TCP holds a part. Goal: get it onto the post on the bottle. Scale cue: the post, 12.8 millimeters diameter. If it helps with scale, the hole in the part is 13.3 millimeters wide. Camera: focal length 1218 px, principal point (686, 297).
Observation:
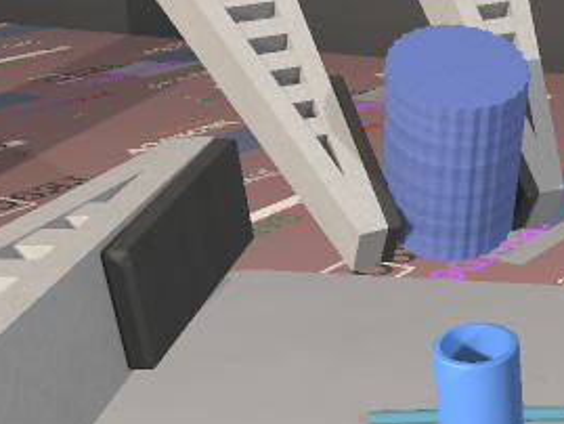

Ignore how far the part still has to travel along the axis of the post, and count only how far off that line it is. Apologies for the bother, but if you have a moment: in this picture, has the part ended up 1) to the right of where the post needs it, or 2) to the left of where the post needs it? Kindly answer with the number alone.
2
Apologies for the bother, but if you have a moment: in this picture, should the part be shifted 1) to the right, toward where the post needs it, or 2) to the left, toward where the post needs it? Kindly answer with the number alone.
1
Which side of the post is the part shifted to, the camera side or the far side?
The far side, 4.1 mm.
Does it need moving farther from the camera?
No.
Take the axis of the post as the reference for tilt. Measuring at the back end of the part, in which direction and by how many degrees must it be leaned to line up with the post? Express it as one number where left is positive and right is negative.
+6°
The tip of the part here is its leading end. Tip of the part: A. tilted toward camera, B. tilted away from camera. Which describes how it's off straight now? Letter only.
B
